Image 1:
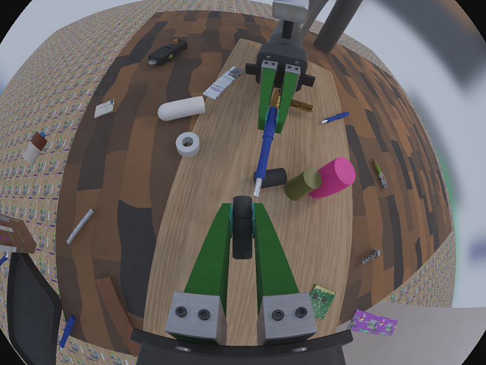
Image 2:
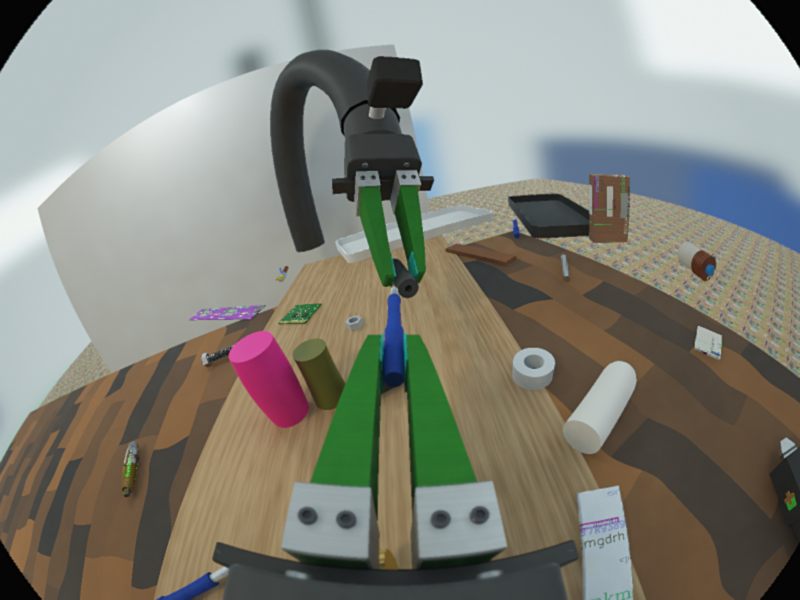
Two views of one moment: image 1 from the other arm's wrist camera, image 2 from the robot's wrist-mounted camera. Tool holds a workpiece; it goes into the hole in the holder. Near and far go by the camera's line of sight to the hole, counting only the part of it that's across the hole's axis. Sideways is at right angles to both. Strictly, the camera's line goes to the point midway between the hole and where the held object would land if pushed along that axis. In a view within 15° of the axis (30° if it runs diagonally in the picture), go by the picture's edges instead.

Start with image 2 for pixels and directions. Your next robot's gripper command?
Swing the workpiece's back end 10.4° right and 8.2° farther from the camera, pivoting on its tip. Move the workpiece 8.5 mm right and 5.0 mm farther from the camera. Then slide it straight in.
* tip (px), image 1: [255, 196]
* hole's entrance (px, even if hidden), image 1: [242, 198]
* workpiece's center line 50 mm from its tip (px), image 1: [267, 140]
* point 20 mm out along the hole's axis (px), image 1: [242, 173]
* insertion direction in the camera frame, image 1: [0.00, 0.94, -0.33]
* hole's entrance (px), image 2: [408, 288]
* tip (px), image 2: [394, 290]
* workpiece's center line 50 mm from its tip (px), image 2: [394, 329]
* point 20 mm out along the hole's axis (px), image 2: [417, 302]
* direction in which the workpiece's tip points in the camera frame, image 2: [-0.02, -0.43, 0.90]
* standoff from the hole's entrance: 1.0 mm
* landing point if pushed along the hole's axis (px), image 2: [393, 289]
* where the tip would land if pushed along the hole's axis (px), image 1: [255, 197]
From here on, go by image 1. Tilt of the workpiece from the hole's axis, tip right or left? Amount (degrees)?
left, 13.1°
